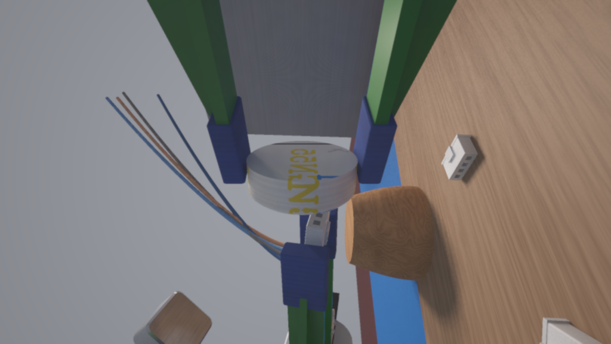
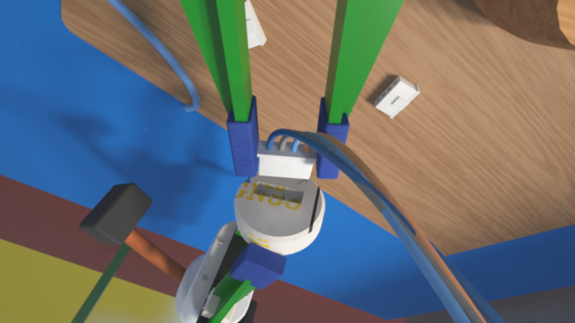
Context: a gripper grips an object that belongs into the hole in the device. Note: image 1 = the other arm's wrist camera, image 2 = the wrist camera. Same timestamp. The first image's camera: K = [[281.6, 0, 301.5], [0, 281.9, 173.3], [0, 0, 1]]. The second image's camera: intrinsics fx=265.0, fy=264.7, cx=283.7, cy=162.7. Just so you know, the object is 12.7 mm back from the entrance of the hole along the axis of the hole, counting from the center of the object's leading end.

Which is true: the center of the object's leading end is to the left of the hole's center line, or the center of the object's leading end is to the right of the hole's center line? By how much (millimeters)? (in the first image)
right, 5.2 mm
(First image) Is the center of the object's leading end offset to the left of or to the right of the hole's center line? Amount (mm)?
right, 5.2 mm
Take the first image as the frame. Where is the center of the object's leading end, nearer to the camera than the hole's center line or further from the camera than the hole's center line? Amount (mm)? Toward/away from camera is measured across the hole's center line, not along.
further, 1.7 mm
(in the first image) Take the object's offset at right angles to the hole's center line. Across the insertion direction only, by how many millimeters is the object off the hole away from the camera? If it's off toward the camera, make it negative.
+1.7 mm
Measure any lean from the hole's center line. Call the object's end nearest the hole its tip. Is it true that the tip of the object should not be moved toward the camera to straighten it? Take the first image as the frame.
Yes
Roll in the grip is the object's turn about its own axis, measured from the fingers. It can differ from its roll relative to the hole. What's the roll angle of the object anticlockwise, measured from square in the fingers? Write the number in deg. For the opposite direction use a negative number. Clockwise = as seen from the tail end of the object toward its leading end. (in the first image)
0
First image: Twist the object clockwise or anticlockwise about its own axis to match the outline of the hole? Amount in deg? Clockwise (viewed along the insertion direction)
clockwise, 13°
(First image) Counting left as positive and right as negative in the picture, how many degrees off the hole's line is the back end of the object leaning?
4°
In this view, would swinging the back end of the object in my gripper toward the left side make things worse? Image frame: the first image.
Yes
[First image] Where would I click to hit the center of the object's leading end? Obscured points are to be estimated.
(320, 211)
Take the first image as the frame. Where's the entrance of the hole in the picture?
(309, 190)
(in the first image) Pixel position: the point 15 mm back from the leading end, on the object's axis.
(317, 234)
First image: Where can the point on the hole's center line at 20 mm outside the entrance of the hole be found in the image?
(309, 225)
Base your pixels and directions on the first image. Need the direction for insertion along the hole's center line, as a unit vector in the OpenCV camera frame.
[0.00, -0.91, -0.41]
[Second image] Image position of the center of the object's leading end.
(284, 171)
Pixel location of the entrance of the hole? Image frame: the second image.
(278, 192)
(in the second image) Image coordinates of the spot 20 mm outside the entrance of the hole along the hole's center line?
(279, 168)
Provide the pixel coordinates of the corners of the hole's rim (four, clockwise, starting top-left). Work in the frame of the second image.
(257, 181), (304, 191), (301, 204), (252, 193)
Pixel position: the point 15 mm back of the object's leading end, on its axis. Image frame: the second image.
(286, 152)
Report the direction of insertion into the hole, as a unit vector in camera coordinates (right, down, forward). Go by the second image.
[-0.03, 0.69, 0.72]
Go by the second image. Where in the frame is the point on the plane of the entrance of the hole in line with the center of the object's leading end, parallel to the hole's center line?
(283, 185)
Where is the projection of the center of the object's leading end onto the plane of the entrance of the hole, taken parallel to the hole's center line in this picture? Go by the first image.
(320, 188)
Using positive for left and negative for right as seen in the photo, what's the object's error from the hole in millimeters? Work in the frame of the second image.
-2.5 mm
